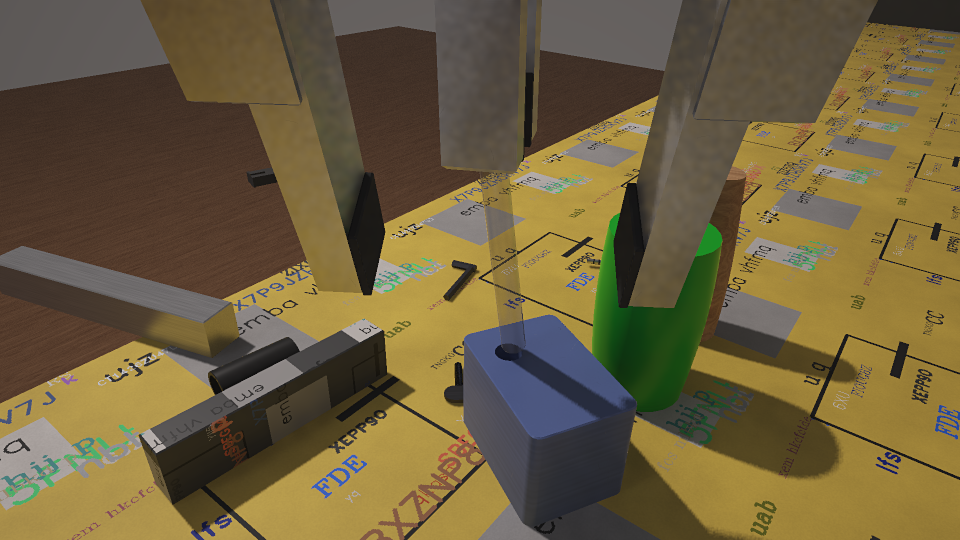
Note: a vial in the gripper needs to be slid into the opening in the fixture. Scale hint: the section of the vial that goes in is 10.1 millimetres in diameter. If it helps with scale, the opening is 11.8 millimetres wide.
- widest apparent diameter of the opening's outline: 28 px
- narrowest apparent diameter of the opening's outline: 17 px
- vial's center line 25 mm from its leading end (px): (508,299)
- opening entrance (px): (508,351)
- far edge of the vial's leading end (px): (514,338)
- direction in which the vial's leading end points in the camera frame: [0.11, 0.81, 0.57]
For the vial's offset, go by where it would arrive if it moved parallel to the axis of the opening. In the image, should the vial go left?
Yes
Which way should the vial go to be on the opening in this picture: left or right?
left
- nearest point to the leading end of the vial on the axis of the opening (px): (509,345)
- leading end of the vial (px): (513,346)
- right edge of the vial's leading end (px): (524,345)
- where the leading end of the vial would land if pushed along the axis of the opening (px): (513,352)
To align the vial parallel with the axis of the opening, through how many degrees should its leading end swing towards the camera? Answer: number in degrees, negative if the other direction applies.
5
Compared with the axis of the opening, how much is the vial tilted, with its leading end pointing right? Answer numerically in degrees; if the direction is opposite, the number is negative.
7
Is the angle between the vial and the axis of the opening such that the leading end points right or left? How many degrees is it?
7° right
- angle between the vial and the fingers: 8°
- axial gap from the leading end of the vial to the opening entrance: 3 mm
